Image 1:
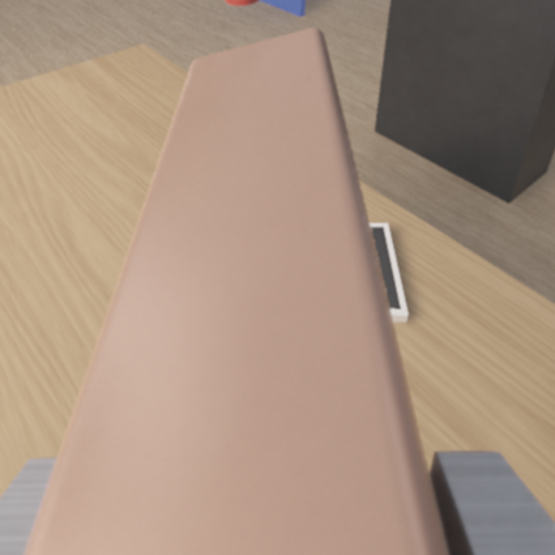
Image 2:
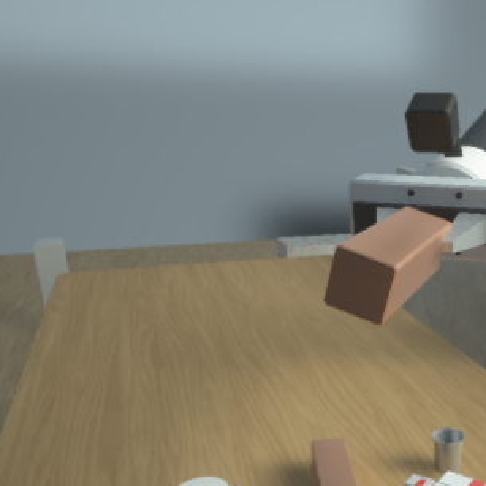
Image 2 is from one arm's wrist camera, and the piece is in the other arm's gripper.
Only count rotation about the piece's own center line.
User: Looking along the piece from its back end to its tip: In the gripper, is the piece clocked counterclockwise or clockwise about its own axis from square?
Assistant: Counterclockwise

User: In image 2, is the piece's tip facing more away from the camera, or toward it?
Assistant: Toward
